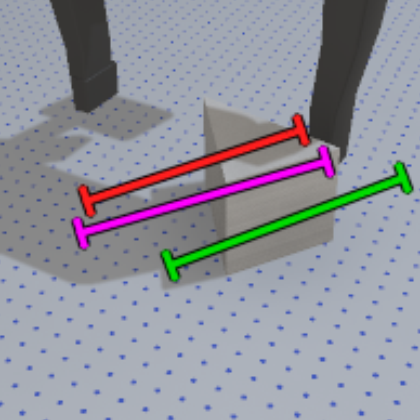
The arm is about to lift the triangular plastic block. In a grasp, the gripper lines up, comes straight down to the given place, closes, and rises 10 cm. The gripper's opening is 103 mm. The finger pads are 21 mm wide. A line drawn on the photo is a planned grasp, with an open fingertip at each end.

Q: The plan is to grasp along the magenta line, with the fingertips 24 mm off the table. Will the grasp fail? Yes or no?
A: No
